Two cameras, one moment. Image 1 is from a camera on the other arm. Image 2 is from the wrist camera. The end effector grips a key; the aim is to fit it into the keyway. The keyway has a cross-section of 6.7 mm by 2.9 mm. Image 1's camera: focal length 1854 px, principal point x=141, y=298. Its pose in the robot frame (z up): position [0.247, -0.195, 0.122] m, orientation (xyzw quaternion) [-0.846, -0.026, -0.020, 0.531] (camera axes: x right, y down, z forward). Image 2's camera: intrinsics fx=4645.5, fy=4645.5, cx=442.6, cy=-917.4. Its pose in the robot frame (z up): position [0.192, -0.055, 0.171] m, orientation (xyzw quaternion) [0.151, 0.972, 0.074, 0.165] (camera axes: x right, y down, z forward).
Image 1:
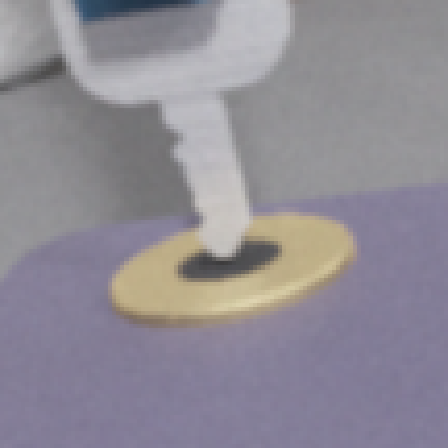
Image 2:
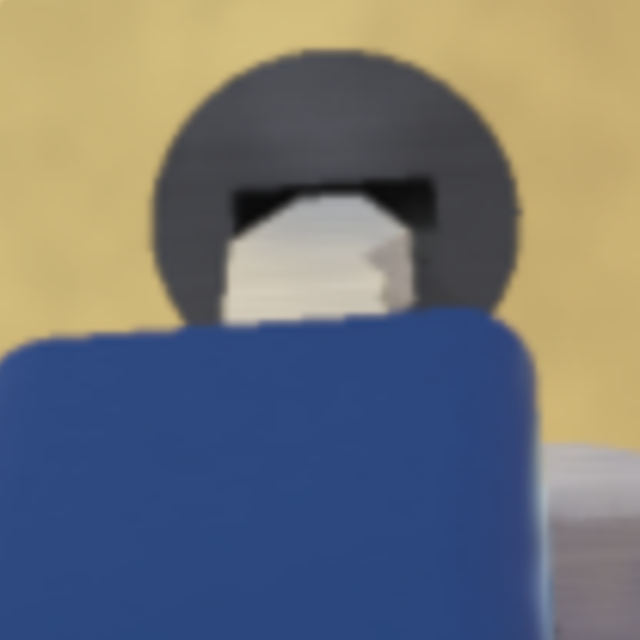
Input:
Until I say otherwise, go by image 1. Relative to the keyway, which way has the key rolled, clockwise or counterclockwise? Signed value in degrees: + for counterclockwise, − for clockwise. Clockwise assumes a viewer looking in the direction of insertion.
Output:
0.0
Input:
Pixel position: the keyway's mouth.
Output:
x=228, y=260
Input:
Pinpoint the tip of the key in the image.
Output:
x=227, y=252
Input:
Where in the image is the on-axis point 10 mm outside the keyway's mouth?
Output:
x=209, y=176
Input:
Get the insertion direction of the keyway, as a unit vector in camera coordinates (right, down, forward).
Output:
[0.23, 0.91, 0.35]
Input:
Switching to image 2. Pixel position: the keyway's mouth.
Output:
x=335, y=223
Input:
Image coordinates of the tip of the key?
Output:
x=333, y=232
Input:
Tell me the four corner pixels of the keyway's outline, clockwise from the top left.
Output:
x=229, y=189, x=434, y=174, x=441, y=258, x=237, y=273
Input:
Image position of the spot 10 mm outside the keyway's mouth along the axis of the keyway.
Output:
x=329, y=361
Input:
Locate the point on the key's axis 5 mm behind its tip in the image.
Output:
x=329, y=300
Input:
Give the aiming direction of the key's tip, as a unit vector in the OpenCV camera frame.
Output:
[0.00, -0.18, 0.98]
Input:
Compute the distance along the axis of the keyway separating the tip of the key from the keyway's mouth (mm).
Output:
1.0 mm
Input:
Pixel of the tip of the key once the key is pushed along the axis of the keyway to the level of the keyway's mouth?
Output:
x=333, y=219
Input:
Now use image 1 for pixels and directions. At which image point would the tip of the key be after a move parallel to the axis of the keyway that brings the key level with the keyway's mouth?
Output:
x=229, y=260
